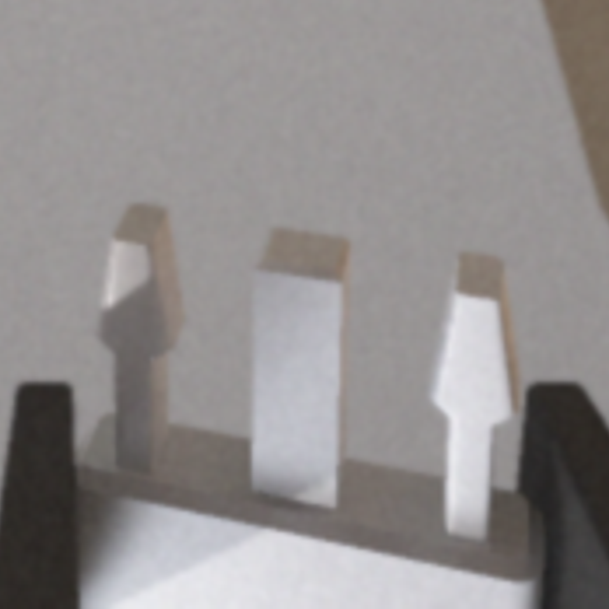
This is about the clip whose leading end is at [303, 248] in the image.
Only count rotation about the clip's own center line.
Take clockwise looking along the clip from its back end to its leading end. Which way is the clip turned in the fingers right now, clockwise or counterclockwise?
counterclockwise
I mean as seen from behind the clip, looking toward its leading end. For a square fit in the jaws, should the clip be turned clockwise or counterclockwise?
clockwise
